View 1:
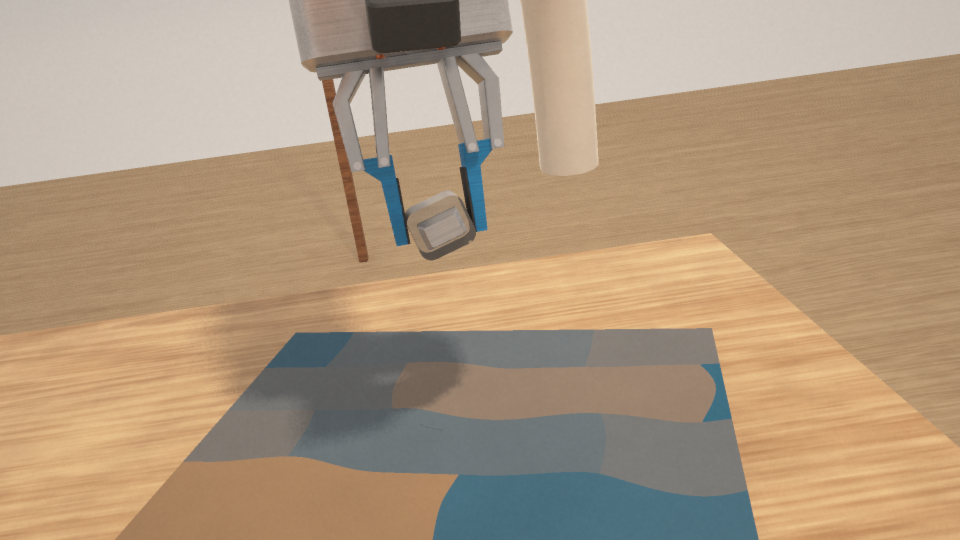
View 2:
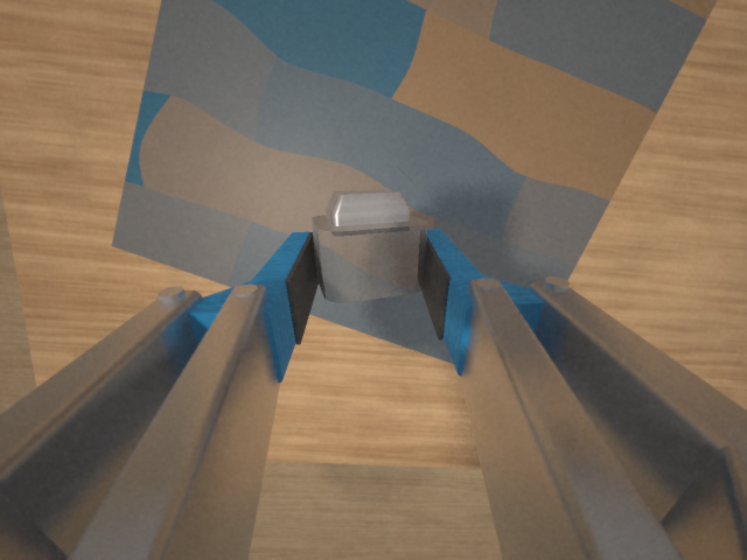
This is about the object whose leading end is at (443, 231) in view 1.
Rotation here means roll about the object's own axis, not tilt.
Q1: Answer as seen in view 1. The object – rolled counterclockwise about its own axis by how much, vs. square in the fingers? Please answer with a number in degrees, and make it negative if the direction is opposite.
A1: 16
